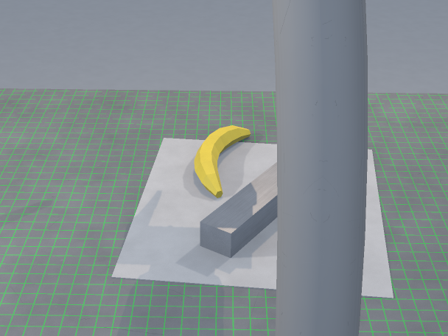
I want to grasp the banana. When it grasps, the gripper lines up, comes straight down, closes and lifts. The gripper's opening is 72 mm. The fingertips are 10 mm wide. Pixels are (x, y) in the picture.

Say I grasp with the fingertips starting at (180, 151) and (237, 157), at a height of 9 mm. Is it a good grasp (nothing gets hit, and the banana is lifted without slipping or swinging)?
Yes.
